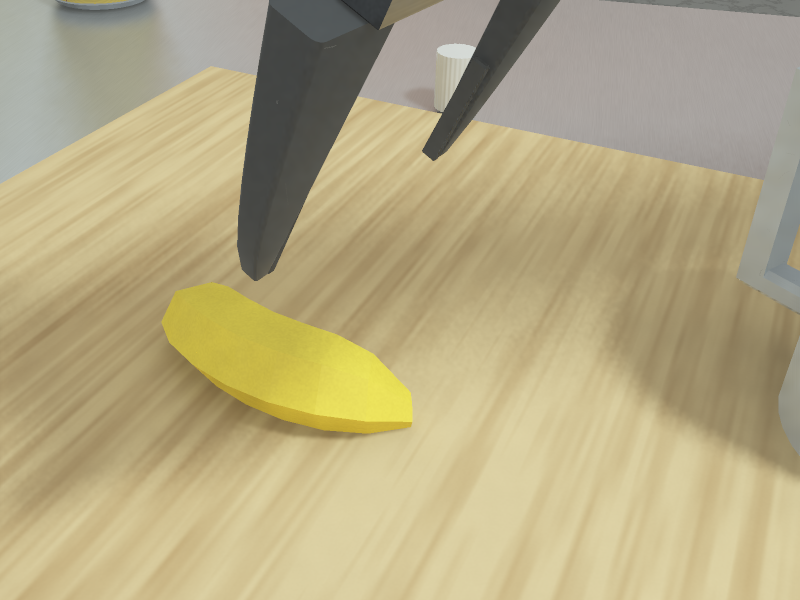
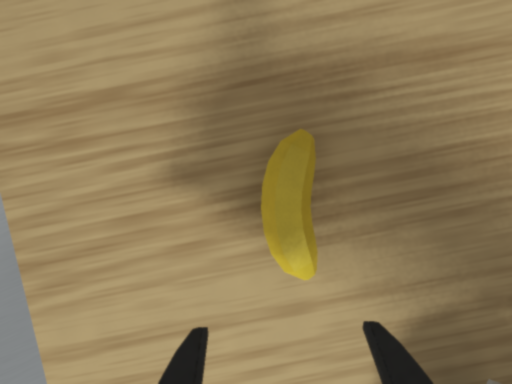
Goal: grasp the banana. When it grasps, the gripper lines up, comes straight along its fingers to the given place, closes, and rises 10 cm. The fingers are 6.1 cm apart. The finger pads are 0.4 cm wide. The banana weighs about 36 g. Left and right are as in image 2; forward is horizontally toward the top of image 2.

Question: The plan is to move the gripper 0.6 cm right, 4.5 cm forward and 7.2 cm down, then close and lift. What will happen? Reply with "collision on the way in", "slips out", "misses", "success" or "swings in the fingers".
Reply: success

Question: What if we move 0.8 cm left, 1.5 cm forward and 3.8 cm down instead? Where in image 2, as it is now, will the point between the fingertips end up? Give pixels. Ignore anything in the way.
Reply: (262, 263)
